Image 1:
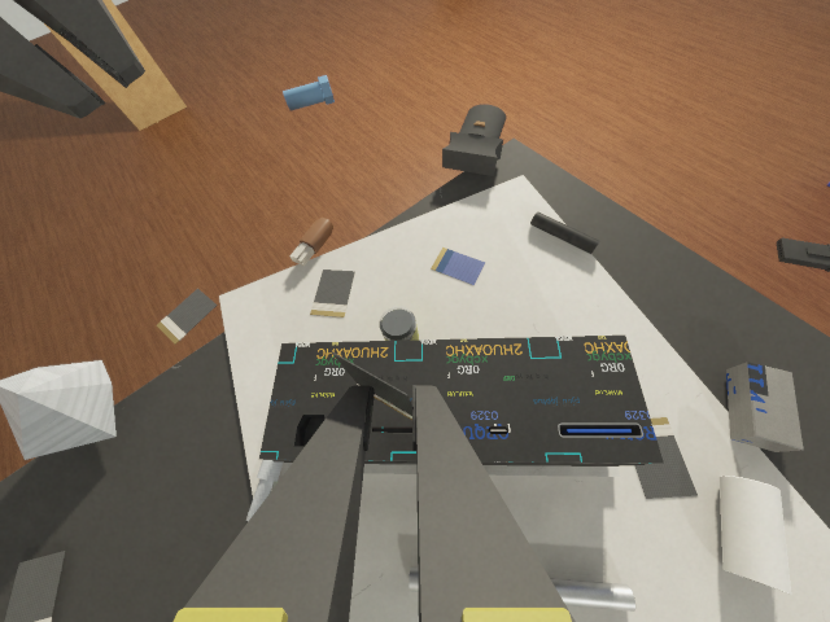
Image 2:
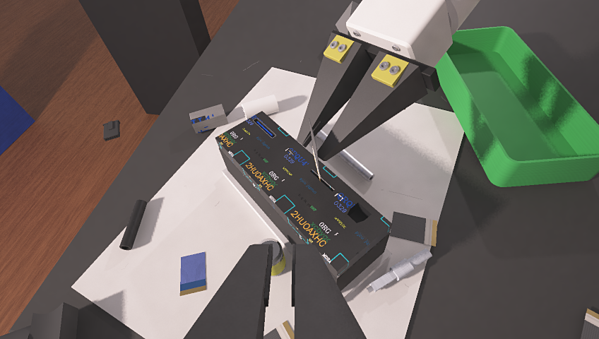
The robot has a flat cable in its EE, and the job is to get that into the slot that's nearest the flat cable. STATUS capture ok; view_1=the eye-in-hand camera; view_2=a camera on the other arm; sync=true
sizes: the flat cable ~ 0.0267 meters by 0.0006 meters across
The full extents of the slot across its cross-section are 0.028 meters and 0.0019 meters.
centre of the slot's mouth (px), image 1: (402, 430)
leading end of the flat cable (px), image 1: (390, 406)
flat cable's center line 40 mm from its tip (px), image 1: (368, 372)
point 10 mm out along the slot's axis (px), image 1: (399, 427)
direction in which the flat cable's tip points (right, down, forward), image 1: [0.11, 0.50, 0.86]
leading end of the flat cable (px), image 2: (316, 167)
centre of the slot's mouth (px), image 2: (321, 180)
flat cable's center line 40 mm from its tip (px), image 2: (312, 132)
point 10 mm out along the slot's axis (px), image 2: (321, 172)
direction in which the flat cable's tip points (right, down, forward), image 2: [0.11, 0.57, 0.81]
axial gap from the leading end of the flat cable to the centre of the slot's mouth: 24 mm
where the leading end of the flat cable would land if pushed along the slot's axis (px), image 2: (317, 185)
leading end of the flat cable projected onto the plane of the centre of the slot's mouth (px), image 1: (398, 415)
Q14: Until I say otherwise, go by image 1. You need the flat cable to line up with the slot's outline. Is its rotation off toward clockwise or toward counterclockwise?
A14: It's off toward clockwise.
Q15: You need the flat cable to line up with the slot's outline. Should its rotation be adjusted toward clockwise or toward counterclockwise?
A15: It should be adjusted toward counterclockwise.
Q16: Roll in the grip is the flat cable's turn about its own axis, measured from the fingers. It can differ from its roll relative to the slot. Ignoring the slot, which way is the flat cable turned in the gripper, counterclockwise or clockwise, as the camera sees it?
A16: It's turned clockwise in the gripper.
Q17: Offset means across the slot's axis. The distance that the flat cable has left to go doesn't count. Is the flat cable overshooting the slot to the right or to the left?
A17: left
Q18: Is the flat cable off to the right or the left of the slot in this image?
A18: The left
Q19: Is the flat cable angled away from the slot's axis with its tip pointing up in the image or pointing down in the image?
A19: down
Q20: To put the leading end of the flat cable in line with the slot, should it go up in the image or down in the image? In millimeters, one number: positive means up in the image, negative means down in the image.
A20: -6
